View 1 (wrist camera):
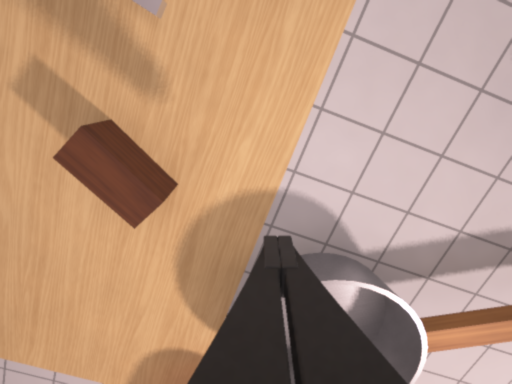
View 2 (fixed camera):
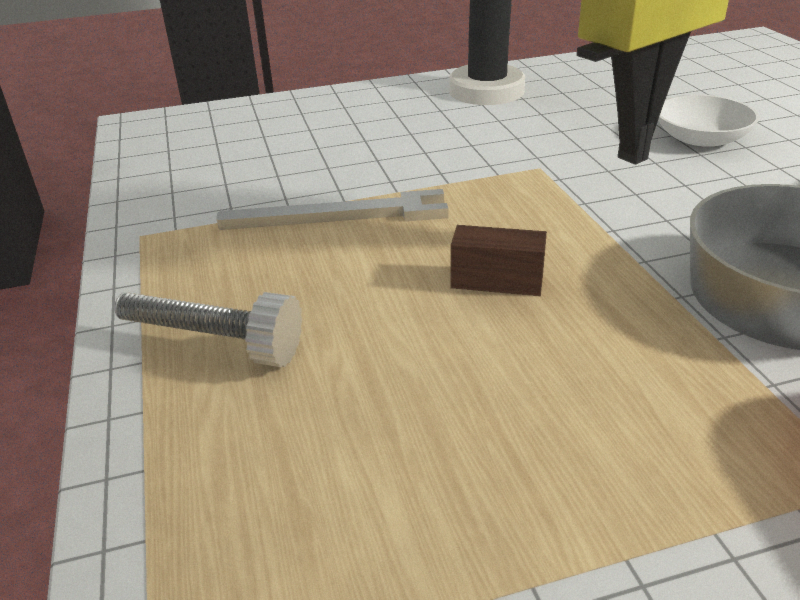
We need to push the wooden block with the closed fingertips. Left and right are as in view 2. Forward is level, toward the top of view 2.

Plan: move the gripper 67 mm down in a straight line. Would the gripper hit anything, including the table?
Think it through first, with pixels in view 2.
Path of the gripper's tip: (632, 158) to (620, 235)
Height above the table: 79 mm to 11 mm
Nothing is in the way.
Answer: No
